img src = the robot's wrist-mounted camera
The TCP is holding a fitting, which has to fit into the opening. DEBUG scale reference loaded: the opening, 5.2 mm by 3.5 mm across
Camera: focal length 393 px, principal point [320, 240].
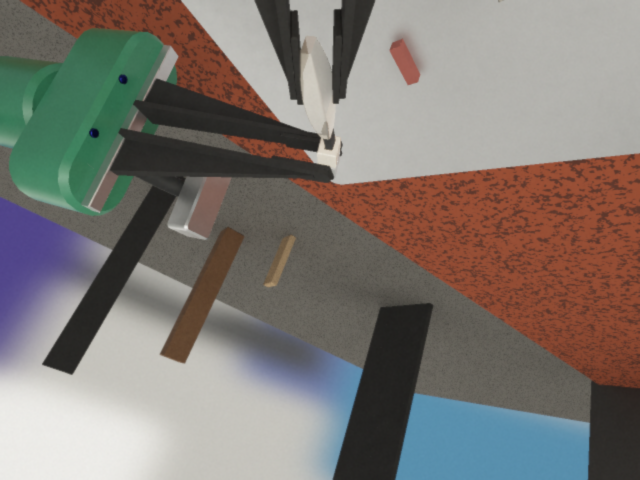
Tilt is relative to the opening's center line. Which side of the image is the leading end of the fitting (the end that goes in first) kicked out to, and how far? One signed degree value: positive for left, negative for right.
-8°
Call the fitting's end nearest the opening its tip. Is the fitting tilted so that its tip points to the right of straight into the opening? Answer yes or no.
yes
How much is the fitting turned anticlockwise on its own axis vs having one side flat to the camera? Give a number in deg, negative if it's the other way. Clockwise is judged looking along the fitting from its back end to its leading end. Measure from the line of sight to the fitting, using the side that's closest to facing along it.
-26
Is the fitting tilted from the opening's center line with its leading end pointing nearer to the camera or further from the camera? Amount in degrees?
Nearer, 2°
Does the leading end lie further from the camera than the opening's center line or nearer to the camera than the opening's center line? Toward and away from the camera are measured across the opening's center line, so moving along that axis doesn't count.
Nearer
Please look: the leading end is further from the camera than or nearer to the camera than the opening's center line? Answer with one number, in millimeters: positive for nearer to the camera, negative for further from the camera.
3.4
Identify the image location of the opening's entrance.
[329, 144]
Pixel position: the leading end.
[330, 144]
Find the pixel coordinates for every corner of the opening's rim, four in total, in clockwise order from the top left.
[326, 139], [334, 140], [331, 150], [323, 149]
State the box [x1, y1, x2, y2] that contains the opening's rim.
[323, 139, 334, 150]
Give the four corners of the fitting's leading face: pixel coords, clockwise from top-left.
[328, 139], [335, 140], [332, 150], [325, 149]
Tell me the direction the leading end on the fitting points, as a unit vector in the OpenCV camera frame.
[0.15, 0.33, 0.93]
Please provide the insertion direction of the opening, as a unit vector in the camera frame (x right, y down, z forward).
[0.01, 0.29, 0.96]
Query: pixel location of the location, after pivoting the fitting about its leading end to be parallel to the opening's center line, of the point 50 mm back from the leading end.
[333, 56]
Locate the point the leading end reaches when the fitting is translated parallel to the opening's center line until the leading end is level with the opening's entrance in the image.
[330, 151]
